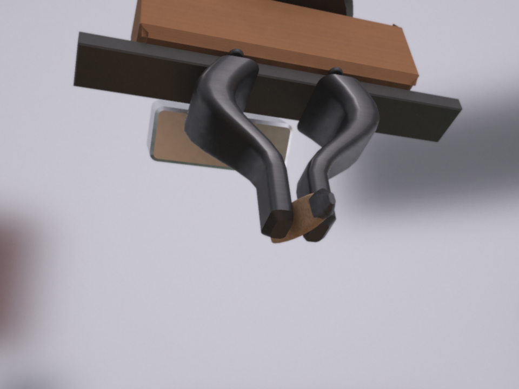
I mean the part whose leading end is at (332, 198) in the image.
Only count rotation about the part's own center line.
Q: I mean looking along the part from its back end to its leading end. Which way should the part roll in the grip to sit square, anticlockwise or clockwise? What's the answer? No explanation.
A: Anticlockwise
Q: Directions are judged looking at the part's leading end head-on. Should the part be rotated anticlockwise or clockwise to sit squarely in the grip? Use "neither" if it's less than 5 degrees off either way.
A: Clockwise
